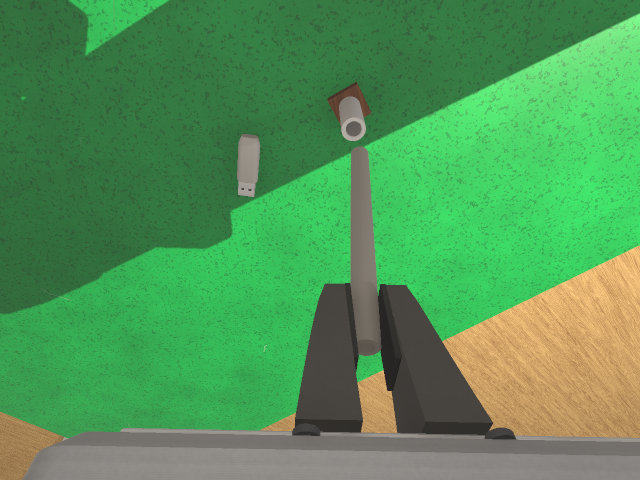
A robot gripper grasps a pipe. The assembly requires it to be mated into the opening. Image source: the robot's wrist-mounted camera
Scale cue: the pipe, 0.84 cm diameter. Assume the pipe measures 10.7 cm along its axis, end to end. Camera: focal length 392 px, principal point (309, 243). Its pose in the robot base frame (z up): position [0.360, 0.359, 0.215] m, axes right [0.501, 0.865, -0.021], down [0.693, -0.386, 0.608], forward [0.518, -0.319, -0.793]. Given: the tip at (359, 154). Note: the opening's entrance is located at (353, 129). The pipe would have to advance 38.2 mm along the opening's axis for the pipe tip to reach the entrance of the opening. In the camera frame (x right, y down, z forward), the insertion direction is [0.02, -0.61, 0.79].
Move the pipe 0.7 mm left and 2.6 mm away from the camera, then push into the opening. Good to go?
No. Swing the pipe's back end 4.2° right and 3.4° towards the camera, pivoting on its tip. Then make that move, and push it straight in.
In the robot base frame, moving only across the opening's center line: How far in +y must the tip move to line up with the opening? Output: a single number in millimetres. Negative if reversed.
-1.4
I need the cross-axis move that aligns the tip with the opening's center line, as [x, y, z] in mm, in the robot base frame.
[2.3, -1.4, 0.0]
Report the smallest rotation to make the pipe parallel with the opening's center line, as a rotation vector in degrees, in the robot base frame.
[-5, -2, 0]
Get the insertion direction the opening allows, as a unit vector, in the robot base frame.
[0.00, 0.00, -1.00]
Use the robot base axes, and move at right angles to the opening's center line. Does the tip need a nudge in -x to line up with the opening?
No
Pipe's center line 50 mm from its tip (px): (361, 219)
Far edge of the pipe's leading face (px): (360, 161)
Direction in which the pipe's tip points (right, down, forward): [0.08, -0.66, 0.74]
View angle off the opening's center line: 21.8°
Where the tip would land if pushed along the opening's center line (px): (354, 124)
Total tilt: 5.4°
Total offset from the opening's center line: 2.7 mm
